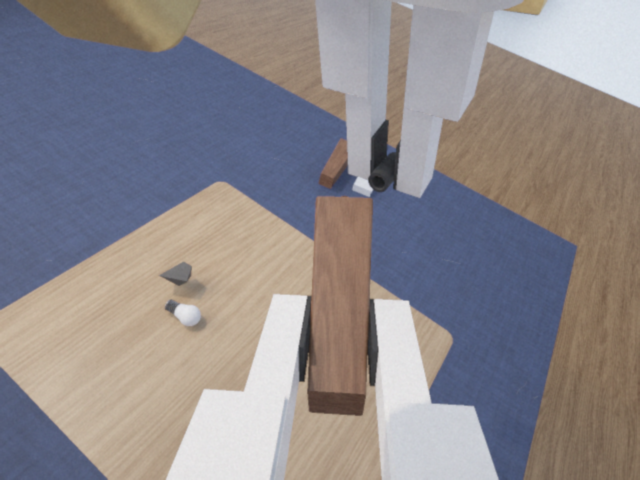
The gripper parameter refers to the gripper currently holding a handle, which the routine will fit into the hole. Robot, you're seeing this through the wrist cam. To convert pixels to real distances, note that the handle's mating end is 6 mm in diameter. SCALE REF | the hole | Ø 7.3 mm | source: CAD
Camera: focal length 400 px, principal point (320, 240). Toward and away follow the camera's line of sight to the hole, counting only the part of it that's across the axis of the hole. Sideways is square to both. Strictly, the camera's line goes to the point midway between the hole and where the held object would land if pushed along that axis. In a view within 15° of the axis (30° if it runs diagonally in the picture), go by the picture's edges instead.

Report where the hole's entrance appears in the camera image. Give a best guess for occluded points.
(377, 182)

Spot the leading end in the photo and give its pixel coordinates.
(344, 199)

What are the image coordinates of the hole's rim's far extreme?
(374, 186)

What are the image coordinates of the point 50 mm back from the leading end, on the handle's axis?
(341, 274)

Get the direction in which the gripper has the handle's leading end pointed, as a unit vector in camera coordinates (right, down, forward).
[0.07, -0.73, 0.69]

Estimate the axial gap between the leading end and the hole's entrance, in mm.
11 mm

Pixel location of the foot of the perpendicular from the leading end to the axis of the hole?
(368, 194)

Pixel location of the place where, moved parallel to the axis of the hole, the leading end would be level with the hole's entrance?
(354, 188)

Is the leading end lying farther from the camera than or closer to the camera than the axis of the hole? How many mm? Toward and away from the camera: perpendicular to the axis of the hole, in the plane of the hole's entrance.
Farther, 14 mm

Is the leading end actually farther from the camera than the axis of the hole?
Yes

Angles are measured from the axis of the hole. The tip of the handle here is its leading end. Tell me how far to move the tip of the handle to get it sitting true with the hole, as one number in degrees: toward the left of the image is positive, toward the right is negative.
-25°

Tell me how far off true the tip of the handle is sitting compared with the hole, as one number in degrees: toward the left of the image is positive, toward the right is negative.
25°
